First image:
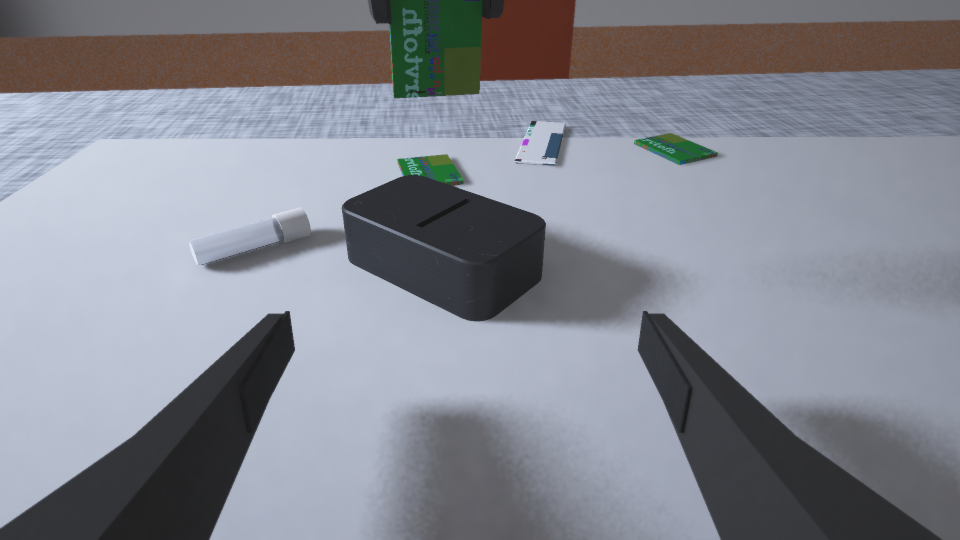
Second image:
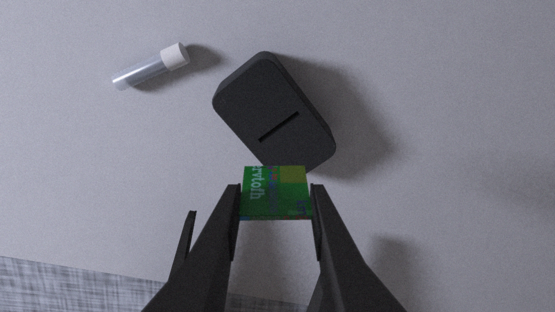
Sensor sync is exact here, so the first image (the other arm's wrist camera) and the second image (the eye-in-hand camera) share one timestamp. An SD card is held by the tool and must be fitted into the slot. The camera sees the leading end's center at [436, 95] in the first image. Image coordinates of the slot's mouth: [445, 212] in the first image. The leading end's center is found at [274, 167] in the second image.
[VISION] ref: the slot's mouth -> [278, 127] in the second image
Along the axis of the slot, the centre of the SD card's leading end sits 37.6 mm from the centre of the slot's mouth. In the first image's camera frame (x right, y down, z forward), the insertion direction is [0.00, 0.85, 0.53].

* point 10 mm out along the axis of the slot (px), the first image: [444, 183]
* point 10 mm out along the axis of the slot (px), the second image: [278, 135]
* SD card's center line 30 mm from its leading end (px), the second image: [275, 214]
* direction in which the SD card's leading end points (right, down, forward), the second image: [-0.02, -0.49, 0.87]
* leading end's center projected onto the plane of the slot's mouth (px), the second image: [274, 132]
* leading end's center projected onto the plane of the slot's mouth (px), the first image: [440, 216]
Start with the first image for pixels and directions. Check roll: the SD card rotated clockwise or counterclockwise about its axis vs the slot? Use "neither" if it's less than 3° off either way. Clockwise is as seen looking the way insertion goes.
clockwise
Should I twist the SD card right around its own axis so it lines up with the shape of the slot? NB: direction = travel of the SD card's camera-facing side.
yes
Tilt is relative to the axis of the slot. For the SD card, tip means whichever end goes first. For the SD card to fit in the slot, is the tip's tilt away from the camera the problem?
Yes
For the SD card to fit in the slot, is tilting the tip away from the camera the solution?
No
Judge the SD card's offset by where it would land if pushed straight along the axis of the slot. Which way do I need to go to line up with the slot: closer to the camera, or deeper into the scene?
Deeper into the scene.
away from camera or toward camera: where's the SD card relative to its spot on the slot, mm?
toward camera, 2.8 mm
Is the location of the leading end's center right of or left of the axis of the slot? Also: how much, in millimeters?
left, 1.5 mm
